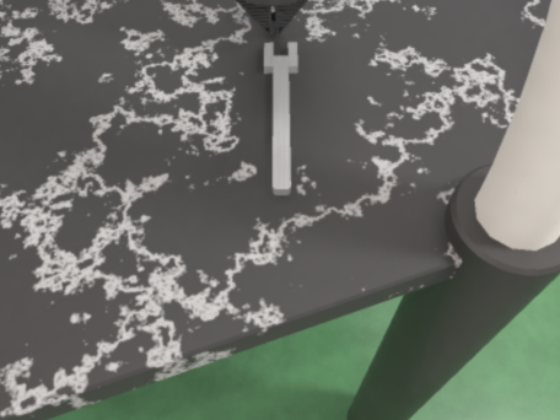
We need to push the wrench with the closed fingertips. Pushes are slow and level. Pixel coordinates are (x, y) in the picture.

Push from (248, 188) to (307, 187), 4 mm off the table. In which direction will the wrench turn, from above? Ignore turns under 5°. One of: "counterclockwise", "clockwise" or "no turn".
counterclockwise
